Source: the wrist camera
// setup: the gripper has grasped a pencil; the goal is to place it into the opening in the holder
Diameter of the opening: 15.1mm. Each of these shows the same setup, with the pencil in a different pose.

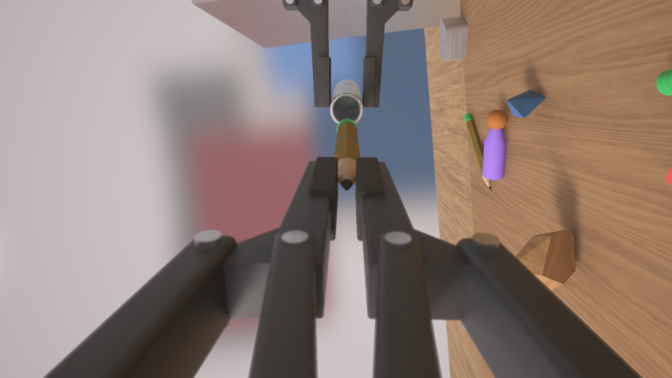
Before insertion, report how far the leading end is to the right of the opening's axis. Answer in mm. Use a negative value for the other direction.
0.4
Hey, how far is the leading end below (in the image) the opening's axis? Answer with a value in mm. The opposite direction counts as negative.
7.8
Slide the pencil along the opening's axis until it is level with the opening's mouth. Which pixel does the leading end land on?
(347, 123)

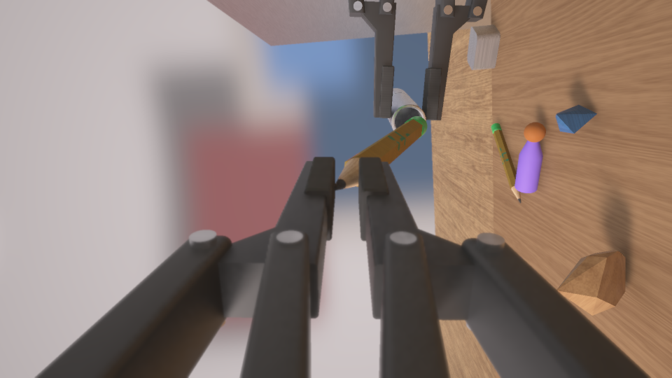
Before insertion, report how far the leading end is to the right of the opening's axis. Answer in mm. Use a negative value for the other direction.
3.2
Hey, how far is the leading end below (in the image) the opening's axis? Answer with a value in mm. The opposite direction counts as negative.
0.3
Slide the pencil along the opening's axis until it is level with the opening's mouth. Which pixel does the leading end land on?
(414, 122)

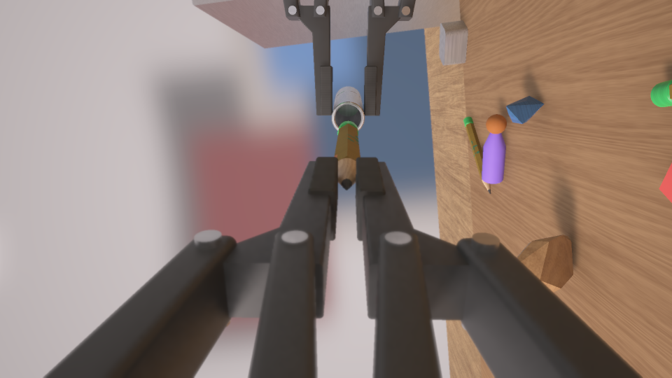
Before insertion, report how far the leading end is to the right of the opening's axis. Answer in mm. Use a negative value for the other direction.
0.0
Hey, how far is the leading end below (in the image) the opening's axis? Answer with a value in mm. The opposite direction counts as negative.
3.8
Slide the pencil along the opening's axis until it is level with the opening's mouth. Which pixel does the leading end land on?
(348, 124)

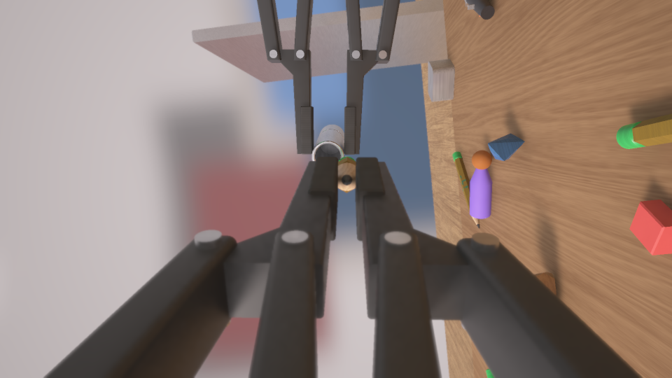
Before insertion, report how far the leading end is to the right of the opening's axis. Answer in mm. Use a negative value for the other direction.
11.1
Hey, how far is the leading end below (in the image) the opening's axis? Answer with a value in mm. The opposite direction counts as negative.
2.0
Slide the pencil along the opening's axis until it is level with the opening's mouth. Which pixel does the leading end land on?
(347, 160)

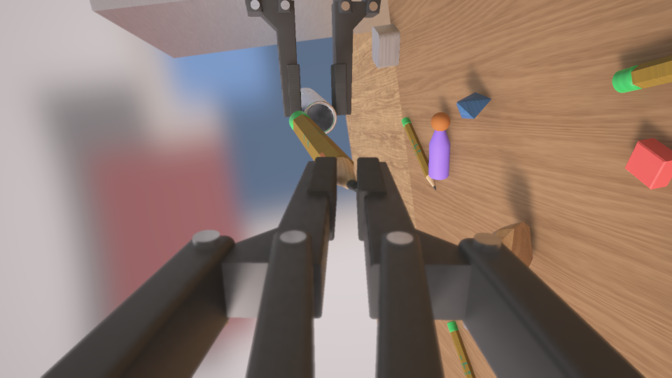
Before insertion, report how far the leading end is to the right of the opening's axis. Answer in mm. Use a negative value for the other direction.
-11.7
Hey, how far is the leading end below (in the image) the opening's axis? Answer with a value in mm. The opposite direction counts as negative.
0.0
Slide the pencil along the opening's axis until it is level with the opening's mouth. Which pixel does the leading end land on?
(298, 119)
